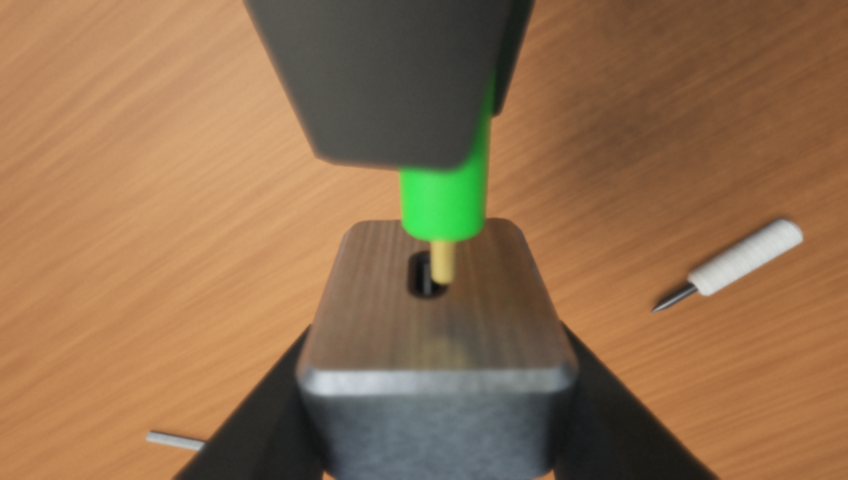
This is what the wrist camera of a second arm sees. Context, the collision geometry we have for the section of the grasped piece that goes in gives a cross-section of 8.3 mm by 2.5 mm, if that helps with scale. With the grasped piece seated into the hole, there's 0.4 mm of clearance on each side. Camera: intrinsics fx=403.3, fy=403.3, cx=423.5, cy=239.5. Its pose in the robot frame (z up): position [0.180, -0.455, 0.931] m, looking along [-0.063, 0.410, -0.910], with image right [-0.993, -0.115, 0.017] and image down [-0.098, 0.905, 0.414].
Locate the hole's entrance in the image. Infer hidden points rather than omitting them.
[427, 273]

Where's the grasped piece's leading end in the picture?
[443, 262]

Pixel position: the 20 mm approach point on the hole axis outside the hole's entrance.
[423, 117]

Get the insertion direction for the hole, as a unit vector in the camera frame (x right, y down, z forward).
[0.02, 0.86, 0.51]

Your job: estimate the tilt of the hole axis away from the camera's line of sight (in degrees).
55

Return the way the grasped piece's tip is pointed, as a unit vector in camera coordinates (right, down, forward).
[0.02, 0.86, 0.51]

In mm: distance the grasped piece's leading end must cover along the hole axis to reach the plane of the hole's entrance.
4.8 mm

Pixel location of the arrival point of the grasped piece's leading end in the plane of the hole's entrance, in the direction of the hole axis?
[443, 296]

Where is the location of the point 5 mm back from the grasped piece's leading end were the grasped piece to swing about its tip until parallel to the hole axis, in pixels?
[443, 223]

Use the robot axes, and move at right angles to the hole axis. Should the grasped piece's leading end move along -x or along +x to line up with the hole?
+x

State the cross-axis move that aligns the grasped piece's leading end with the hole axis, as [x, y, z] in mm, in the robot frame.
[1.9, -0.2, -4.8]

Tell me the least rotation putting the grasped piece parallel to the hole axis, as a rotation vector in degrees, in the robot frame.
[0, 0, 0]

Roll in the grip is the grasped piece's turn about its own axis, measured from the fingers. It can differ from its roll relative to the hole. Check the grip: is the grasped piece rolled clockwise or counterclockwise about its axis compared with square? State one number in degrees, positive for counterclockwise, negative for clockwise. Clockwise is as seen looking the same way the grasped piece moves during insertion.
15

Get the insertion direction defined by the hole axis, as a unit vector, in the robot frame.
[-0.14, 0.98, -0.10]

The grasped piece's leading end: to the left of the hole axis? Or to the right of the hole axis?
right

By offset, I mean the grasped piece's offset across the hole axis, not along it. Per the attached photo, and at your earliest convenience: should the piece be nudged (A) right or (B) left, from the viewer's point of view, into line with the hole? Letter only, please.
B

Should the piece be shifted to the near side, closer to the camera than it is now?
No
